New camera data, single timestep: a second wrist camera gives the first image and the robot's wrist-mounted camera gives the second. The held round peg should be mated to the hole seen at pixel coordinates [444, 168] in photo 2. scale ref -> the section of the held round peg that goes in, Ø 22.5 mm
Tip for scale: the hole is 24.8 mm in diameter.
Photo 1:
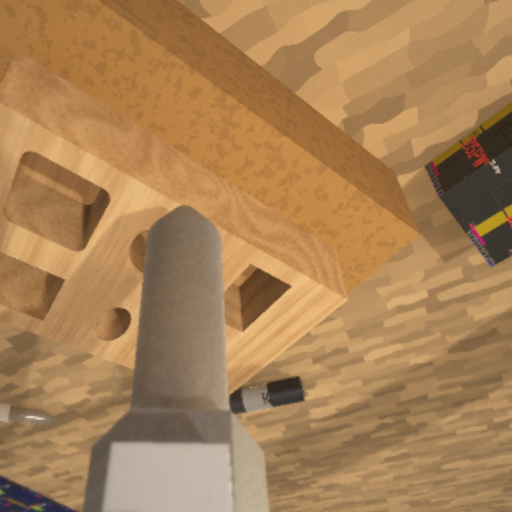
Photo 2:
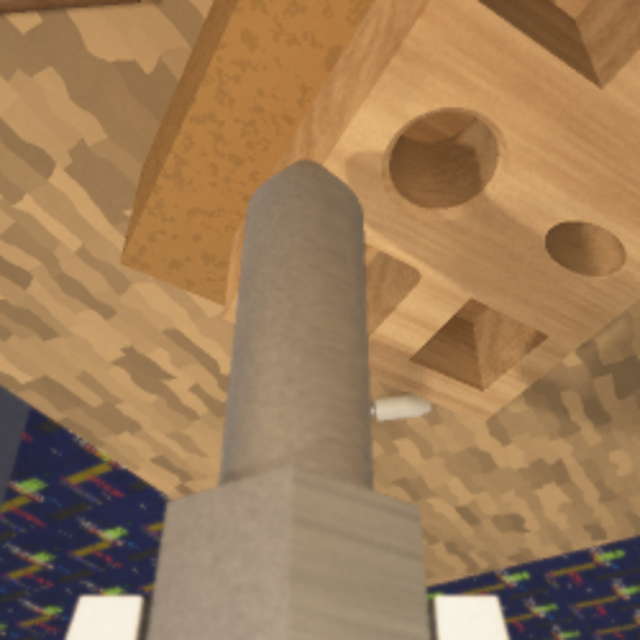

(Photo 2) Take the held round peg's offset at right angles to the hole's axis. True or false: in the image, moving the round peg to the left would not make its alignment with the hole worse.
False

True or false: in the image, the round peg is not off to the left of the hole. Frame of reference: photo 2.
False

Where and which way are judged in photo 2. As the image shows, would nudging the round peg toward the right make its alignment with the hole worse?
No

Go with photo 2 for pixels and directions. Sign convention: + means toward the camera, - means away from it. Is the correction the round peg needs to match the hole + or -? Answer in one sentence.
The correction is -.

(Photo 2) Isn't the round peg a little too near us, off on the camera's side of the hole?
Yes
